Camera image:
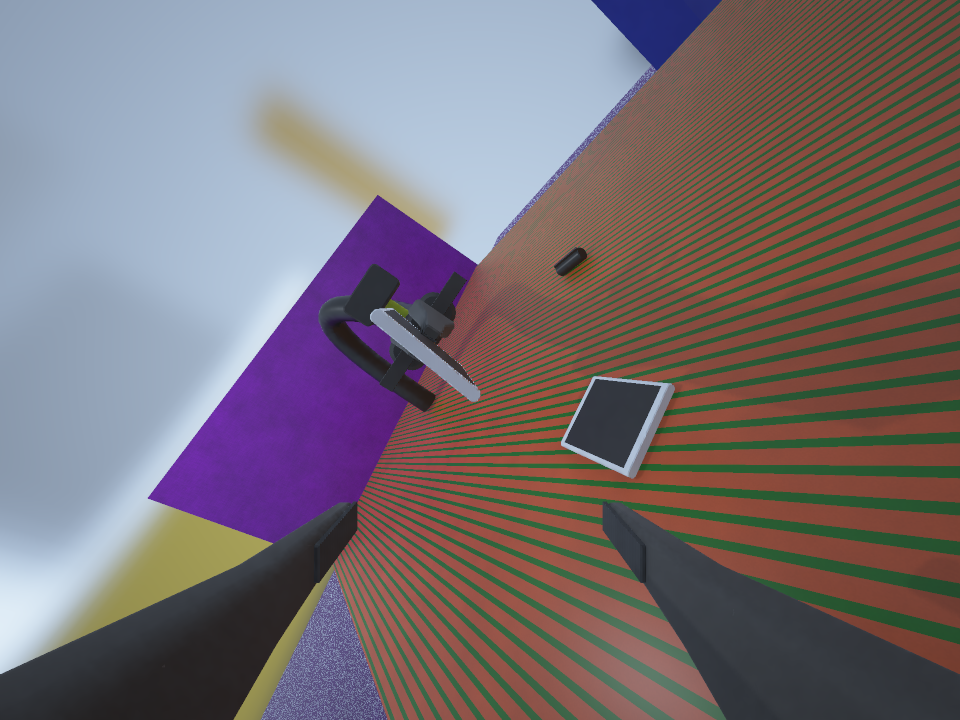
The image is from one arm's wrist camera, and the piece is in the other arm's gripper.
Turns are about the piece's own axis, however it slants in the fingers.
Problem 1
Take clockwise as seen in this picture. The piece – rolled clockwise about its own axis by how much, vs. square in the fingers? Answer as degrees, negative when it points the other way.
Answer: 6
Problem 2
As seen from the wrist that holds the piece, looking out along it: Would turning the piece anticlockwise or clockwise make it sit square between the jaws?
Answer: Clockwise
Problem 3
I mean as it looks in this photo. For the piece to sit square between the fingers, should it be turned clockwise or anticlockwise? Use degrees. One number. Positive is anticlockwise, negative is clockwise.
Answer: 6
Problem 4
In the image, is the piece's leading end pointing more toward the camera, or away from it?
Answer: Toward
